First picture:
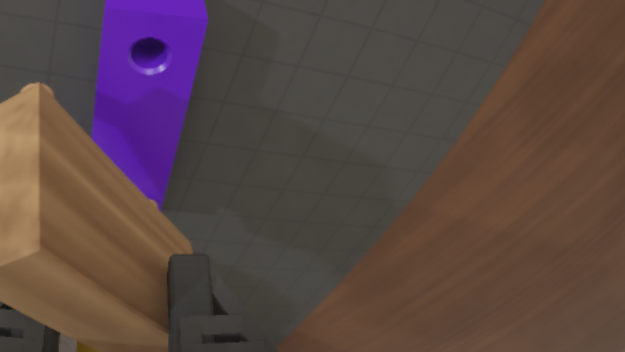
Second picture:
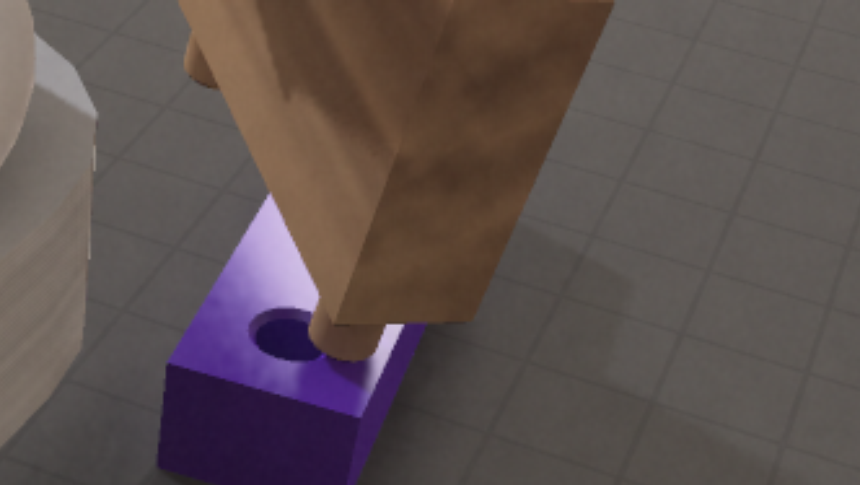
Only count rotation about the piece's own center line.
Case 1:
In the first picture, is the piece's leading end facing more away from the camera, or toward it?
Away
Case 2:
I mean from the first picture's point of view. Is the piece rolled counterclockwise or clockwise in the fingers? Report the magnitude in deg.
Counterclockwise, 29°
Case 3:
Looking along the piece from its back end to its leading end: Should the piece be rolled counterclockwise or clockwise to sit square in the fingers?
Clockwise
